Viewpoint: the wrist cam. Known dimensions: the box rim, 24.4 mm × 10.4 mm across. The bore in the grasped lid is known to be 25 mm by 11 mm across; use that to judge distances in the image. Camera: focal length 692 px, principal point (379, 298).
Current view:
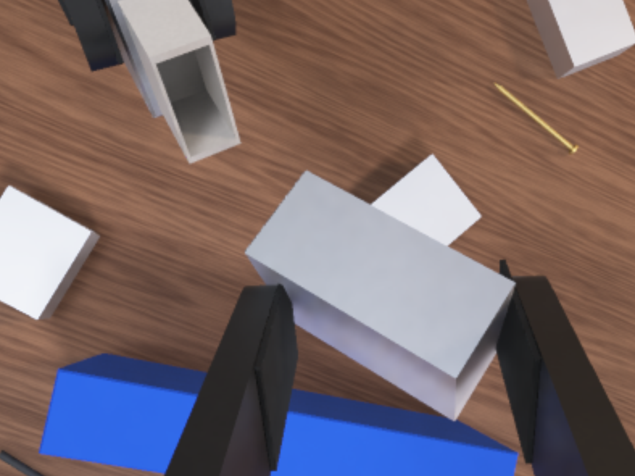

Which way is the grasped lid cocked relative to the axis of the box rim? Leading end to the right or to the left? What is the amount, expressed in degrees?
Left, 27°

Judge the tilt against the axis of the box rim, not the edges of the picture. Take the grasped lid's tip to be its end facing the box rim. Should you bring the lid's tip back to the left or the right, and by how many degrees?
The right, 27°

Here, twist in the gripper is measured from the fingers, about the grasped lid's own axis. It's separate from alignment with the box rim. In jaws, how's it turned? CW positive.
-6°

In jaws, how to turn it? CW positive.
+6°

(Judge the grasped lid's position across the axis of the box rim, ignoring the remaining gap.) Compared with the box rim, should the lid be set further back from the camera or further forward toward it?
Further forward

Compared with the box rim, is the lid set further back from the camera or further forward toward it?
Further back

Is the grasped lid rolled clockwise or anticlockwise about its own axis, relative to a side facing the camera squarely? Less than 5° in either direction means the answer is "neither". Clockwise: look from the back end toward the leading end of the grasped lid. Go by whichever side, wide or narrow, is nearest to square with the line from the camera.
Clockwise

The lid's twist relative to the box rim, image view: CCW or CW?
CCW

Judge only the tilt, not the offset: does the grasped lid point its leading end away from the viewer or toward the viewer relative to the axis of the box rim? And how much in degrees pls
Toward, 8°
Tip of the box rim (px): (199, 104)
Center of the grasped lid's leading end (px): (296, 252)
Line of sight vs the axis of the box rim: 42°
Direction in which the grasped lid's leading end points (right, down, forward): [-0.83, -0.48, 0.27]
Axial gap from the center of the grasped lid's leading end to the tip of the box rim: 34.9 mm
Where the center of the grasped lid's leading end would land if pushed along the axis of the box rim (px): (213, 113)
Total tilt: 28°
